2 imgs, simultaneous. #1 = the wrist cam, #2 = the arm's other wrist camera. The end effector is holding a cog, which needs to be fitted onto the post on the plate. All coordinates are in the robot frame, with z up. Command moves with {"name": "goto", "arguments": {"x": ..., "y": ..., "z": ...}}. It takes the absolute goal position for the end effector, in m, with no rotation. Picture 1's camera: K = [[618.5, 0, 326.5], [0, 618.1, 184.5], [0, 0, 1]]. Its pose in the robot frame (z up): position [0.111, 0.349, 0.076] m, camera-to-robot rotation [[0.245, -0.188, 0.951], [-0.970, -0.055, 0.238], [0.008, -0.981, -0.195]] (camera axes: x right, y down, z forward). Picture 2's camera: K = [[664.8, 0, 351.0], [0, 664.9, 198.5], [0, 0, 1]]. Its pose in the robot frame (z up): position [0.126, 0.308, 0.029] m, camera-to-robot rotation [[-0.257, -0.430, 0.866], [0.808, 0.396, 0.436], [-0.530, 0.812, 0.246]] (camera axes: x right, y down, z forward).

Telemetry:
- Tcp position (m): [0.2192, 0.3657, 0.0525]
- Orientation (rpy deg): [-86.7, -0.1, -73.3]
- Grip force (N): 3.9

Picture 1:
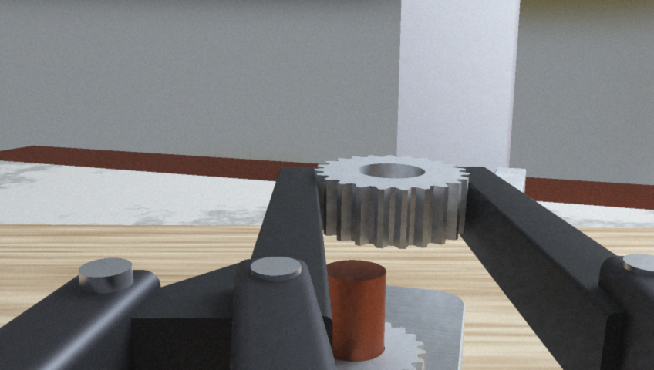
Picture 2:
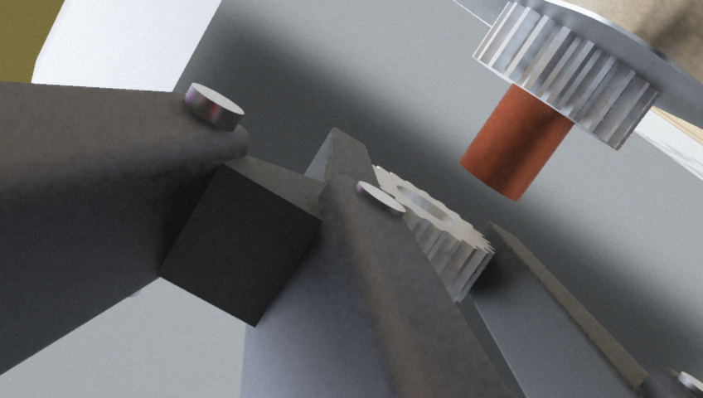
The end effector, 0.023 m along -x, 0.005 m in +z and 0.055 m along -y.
{"name": "goto", "arguments": {"x": 0.1962, "y": 0.3107, "z": 0.0575}}

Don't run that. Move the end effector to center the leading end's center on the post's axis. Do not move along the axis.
{"name": "goto", "arguments": {"x": 0.2175, "y": 0.3713, "z": 0.0525}}
